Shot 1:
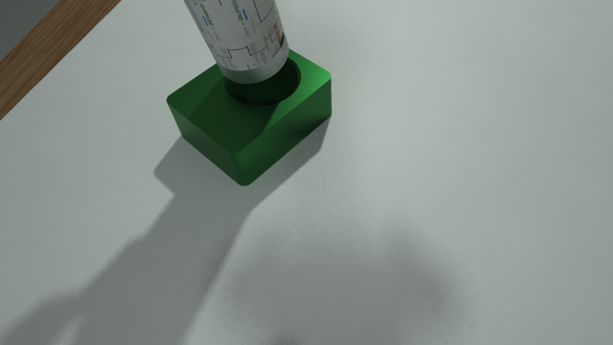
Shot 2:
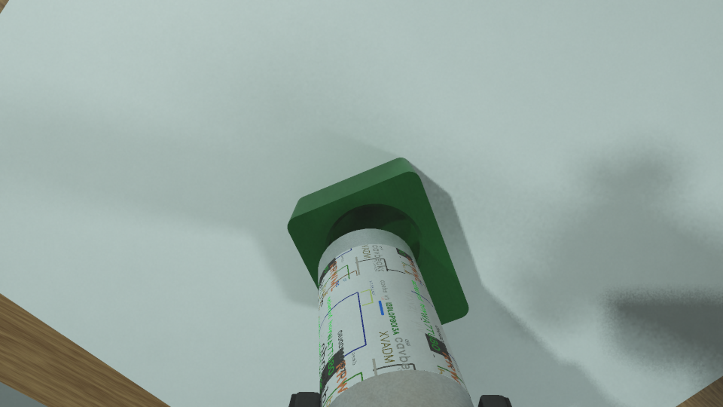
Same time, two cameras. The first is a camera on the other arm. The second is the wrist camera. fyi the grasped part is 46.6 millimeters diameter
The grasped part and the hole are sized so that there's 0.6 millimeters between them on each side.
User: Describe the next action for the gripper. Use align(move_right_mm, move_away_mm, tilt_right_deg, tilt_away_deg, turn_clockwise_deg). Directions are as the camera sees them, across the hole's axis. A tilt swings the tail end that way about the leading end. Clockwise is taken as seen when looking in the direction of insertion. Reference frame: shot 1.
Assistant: align(2.7, -4.3, 8, 7, 0)
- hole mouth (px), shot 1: [262, 78]
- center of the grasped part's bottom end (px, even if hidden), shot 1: [254, 56]
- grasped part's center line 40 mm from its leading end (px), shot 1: [234, 8]
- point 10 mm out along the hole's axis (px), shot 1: [260, 66]
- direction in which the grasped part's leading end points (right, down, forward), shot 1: [0.17, 0.44, 0.88]
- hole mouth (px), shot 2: [374, 251]
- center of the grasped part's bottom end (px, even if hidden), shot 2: [366, 268]
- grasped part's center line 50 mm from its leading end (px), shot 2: [382, 350]
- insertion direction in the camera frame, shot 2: [-0.02, -0.31, 0.95]
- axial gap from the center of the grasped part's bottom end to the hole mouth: 15 mm
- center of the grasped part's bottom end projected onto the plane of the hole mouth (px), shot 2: [365, 254]
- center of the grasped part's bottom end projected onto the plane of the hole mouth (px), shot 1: [257, 74]
